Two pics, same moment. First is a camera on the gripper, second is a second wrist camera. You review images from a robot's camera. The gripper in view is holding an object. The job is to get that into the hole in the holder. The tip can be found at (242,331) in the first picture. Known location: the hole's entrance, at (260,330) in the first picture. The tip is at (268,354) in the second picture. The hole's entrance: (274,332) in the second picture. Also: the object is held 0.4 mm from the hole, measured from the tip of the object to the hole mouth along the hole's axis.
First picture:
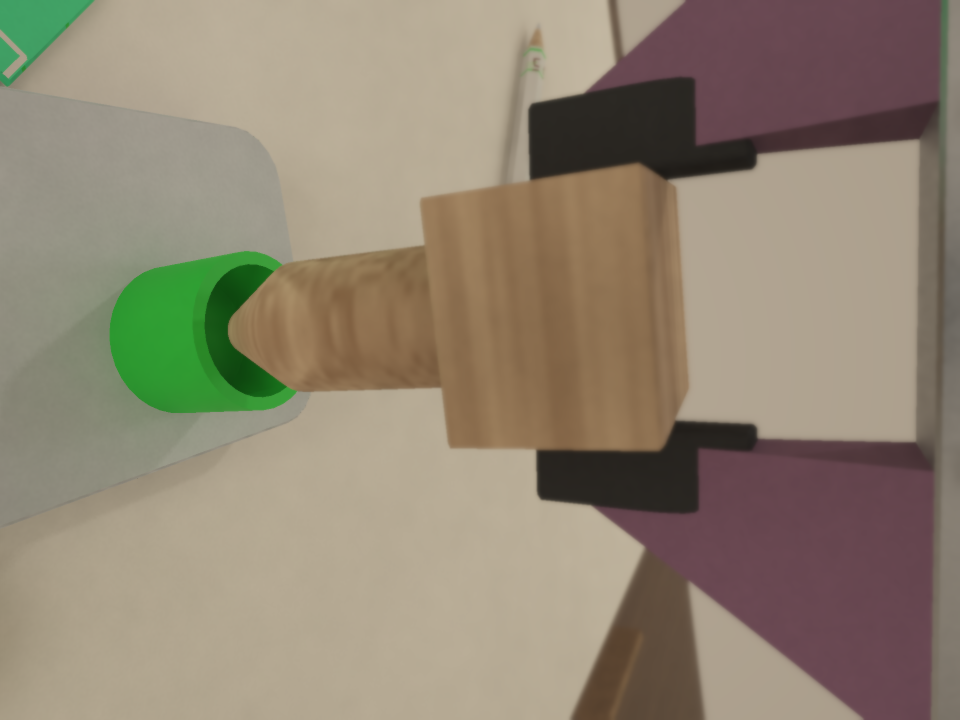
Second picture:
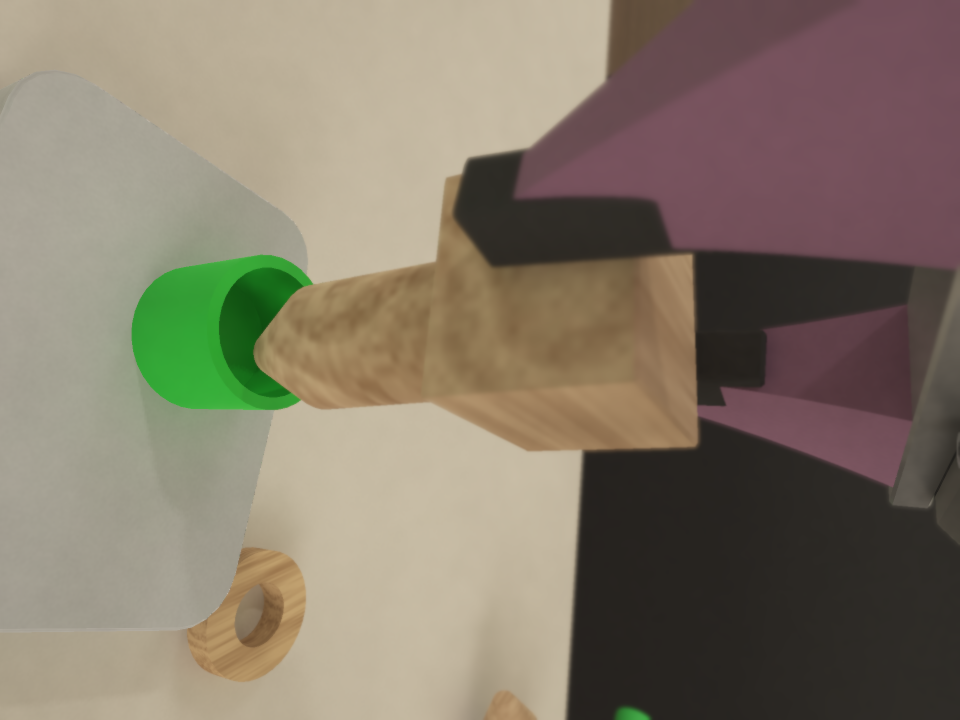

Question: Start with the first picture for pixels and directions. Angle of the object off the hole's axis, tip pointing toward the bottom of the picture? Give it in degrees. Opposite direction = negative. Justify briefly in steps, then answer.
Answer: Tip at (242,331)
50 mm back along its center line: (527,309)
If it were straight, that would be at (516,300)
The difference has a component of 10.4 px toward the bottom of the picture
At about 7.5 px/mm, that's 10.4 / 7.5 = 1.4 mm
Its tail end leans asin(1.4 / 50) = 2° that way, so its tip points toward the top of the picture
Final answer: -2
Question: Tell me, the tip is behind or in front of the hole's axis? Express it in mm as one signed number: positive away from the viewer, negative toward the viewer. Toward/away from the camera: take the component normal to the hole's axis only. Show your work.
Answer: The first picture: tip at (242,331), hole at (260,330)
The second picture: tip at (268,354), hole at (274,332)
Let g be the gap along the axis, d the offset away from the first picture's camera, and s the offset downward in the first picture
s ≈ -0.2 mm
In the first picture it looks -2.7 mm out along the axis: 0.7 g + 0.72 d = -2.7
In the second picture it looks 3.6 mm across the axis (down is positive): -0.89 d + 0.45 s = 3.6
Solving: g = 0.4 mm, d = -4.1 mm
Final answer: -4.1
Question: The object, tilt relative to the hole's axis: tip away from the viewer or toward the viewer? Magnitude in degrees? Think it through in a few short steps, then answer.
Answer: Tip at (242,331)
50 mm back along its center line: (527,309)
If it were straight, that would be at (516,300)
The difference has a component of 11.5 px away from the viewer
At about 3.01 px/mm, that's 11.5 / 3.01 = 3.8 mm
Its tail end leans asin(3.8 / 50) = 4° that way, so its tip points toward the viewer
Final answer: 4° toward
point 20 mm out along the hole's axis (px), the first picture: (352,320)
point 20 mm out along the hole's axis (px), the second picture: (360,326)
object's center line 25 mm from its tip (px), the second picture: (385,338)
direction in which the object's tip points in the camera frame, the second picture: [-0.88, 0.09, 0.47]
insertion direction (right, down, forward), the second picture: [-0.86, 0.03, 0.52]
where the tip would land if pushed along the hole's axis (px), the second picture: (266,354)
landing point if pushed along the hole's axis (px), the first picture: (241,331)
